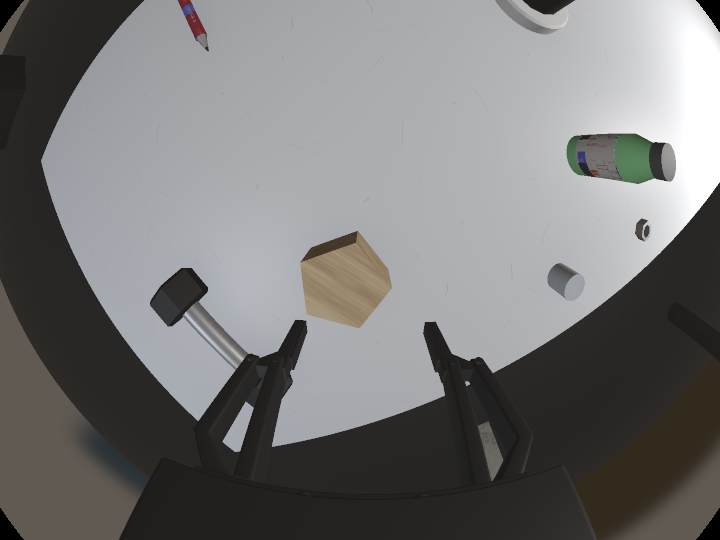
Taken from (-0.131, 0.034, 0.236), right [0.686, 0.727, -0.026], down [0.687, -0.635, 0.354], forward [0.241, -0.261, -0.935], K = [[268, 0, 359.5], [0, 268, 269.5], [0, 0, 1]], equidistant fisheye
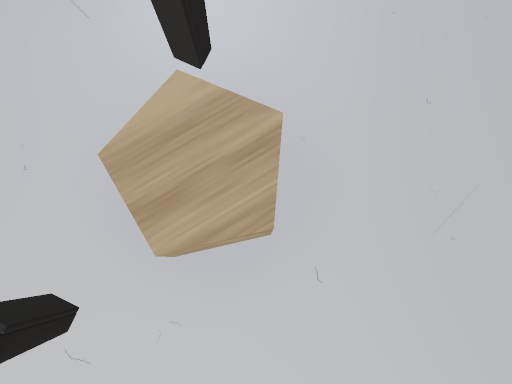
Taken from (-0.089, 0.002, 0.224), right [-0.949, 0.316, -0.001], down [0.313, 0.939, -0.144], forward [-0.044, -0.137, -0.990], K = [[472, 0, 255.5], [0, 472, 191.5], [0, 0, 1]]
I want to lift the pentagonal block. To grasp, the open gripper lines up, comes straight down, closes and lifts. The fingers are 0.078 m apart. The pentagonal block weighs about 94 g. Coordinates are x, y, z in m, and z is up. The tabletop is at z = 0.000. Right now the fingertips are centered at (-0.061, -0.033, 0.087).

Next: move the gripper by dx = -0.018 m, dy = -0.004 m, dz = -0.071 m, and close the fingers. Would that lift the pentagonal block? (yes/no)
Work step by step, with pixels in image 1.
Open fingertips: (305, 273) and (393, 274)
Their height above the table: 0.016 m
Way in: clear.
The fingers overlap it by 0.026 m from their tips.
Width at the pads: 0.071 m
Once gripped, the pads press on it head-on.
Weight: about 94 g
Center of mass: (344, 278), 0.006 m horizontally from the middle of where it's gripped
The pads can hold that.
Answer: yes
